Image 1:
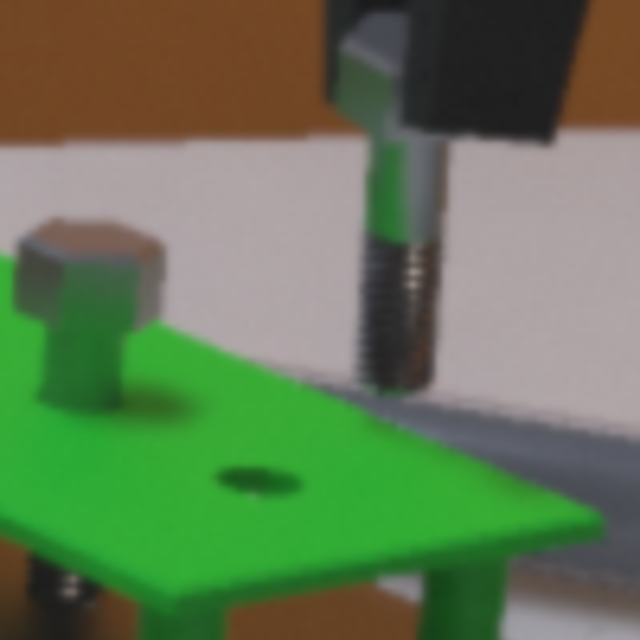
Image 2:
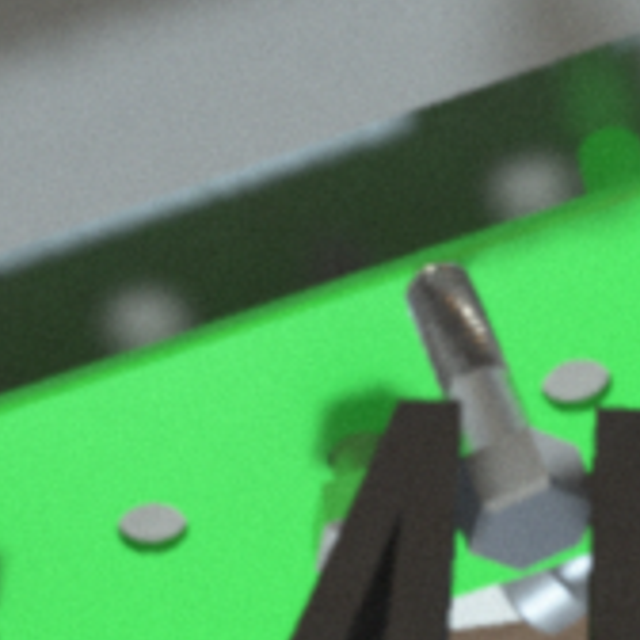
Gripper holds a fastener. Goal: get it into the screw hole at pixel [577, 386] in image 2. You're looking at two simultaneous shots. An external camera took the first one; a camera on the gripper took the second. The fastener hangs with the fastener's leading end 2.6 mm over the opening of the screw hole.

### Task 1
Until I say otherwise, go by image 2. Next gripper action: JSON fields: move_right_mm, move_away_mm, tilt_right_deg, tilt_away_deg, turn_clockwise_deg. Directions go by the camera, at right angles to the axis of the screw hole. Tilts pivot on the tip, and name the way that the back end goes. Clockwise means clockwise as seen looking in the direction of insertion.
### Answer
{"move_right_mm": 8.3, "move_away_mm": 14.0, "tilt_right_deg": -9, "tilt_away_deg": -8, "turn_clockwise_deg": 0}
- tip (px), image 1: [393, 379]
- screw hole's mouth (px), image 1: [260, 481]
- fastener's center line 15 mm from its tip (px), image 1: [408, 152]
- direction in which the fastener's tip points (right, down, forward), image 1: [-0.09, 0.81, 0.57]
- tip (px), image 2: [437, 287]
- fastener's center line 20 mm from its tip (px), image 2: [524, 502]
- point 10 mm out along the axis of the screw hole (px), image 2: [598, 480]
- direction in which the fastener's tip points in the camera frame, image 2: [-0.30, -0.64, 0.71]
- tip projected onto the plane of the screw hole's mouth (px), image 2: [433, 264]
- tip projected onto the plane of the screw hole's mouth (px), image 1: [389, 420]
